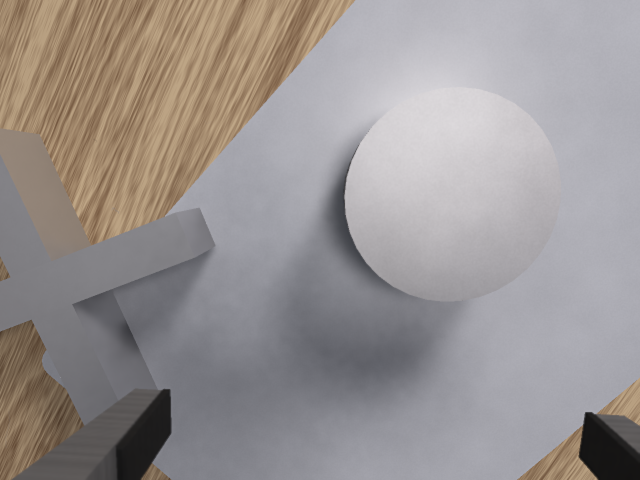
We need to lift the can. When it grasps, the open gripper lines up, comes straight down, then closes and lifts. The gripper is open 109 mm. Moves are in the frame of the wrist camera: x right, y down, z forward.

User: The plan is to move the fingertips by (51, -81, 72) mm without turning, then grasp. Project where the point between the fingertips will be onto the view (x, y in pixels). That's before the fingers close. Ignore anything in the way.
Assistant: (465, 168)

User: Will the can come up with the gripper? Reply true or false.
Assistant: true

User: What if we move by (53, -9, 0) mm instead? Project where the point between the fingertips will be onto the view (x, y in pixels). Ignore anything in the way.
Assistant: (569, 386)

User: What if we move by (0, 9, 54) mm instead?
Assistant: (354, 382)

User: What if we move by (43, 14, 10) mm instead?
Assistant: (514, 452)

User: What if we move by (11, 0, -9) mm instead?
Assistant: (423, 438)
